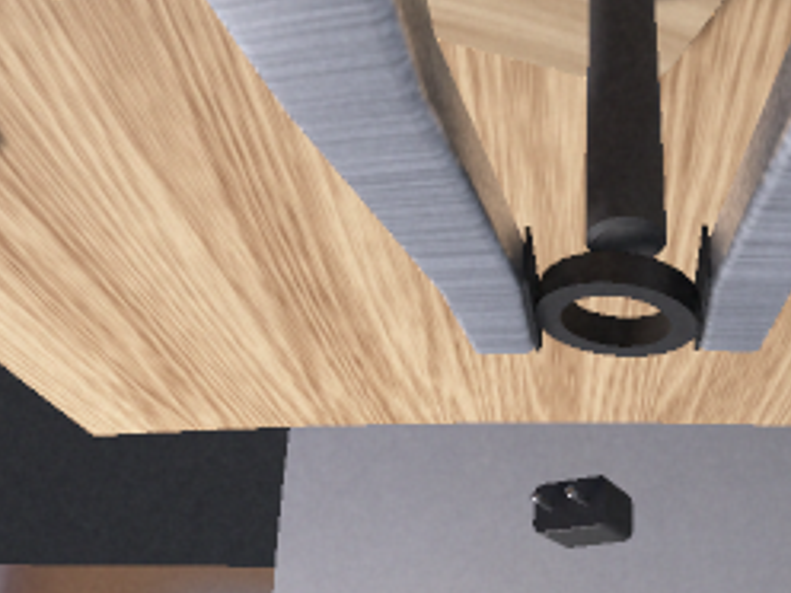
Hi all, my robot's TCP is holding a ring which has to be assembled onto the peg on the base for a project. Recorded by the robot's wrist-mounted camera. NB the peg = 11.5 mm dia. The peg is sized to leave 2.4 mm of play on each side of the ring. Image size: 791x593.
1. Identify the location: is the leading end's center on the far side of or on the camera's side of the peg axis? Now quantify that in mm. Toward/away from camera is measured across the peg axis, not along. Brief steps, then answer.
Leading end at (619, 291), peg at (626, 246)
Gap along the axis ≈ 1.5 mm
Pushed straight on, it lands at (618, 283)
Its miss has a component of 37.0 px away from the camera
Scale that way ≈ 3.78 px/mm
Offset = 37.0 / 3.78 = 9.8 mm
Answer: Far side, 9.8 mm
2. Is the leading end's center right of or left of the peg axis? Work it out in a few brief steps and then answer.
Leading end at (619, 291), peg at (626, 246)
Gap along the axis ≈ 1.5 mm
Pushed straight on, it lands at (618, 283)
Its miss has a component of 7.6 px left
Scale that way ≈ 6.95 px/mm
Offset = 7.6 / 6.95 = 1.1 mm
Answer: Left
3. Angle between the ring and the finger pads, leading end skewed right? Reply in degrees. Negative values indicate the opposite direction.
6
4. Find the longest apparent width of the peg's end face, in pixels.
69 px
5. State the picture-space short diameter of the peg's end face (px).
38 px
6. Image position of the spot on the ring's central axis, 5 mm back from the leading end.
(615, 321)
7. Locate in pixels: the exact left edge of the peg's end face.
(591, 246)
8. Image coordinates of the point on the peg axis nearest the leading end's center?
(626, 254)
